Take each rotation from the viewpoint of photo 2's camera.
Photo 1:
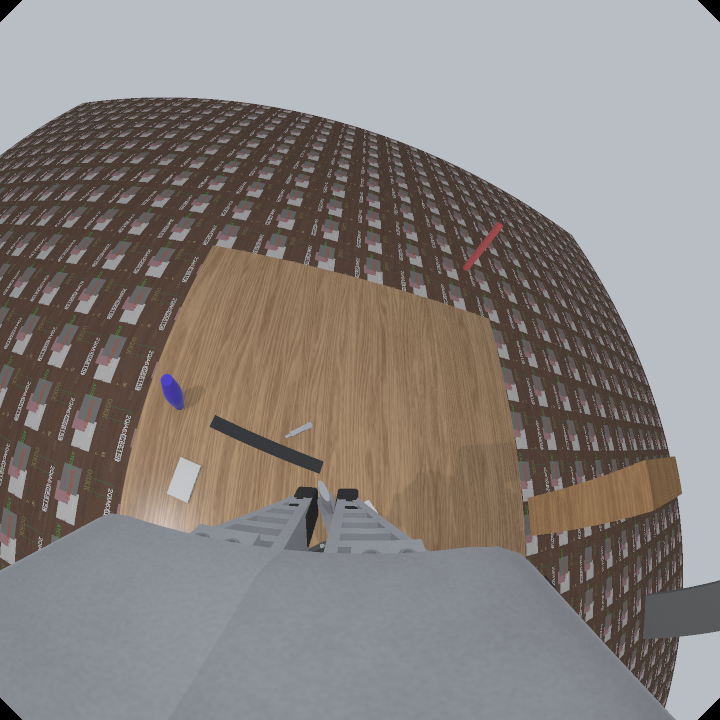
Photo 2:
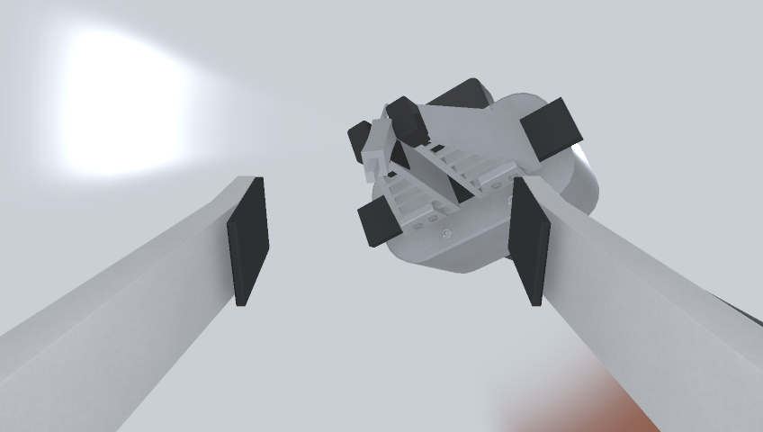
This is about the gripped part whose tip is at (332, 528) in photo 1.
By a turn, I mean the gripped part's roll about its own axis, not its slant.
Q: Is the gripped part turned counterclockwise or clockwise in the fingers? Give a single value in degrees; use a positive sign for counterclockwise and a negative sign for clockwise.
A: -25

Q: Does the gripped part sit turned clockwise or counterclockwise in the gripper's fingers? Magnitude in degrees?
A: clockwise, 25°

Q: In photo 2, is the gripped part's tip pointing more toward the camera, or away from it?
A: toward

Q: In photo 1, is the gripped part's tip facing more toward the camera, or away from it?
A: away
